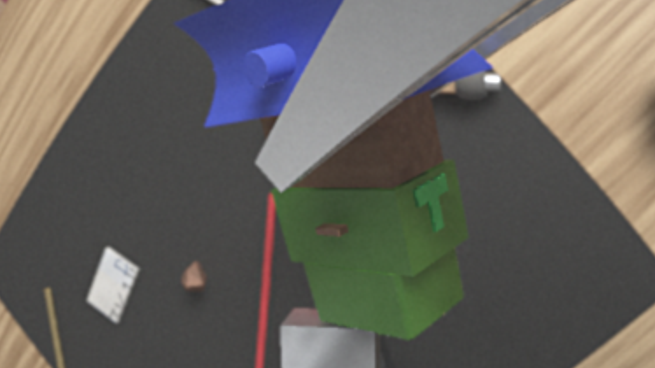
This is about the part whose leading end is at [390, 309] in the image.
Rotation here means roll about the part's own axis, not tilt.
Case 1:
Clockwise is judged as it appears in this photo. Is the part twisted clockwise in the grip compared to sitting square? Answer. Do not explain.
yes
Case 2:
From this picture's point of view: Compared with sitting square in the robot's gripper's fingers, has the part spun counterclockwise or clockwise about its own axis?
clockwise
